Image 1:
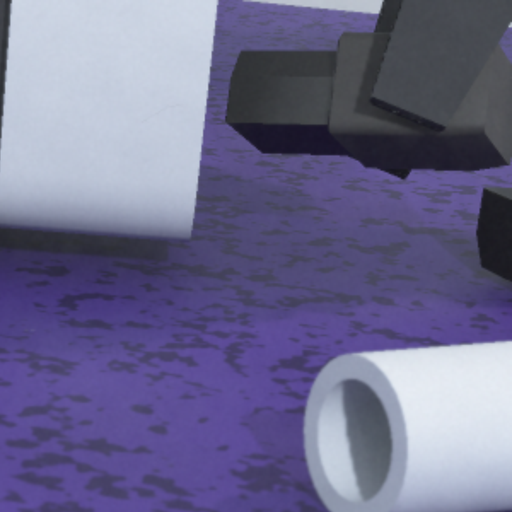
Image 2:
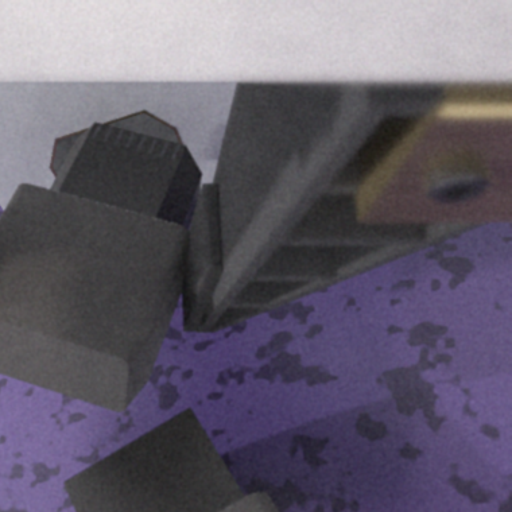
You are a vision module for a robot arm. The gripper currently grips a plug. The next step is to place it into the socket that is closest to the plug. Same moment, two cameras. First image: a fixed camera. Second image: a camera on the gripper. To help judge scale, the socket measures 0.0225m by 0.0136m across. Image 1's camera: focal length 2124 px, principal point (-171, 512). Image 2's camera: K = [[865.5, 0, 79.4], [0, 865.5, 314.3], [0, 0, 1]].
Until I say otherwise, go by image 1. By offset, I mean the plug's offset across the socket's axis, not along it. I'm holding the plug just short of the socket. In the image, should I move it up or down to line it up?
down
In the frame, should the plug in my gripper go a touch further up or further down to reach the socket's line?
down
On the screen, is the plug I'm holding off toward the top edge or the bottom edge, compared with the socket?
top
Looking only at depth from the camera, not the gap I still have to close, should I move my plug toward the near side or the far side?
Toward the near side.
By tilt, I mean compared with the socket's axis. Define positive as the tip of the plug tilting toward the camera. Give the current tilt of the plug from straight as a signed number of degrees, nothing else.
-20.3
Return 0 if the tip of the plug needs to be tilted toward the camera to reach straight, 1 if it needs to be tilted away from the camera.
0
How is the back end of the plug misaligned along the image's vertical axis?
Tilted up
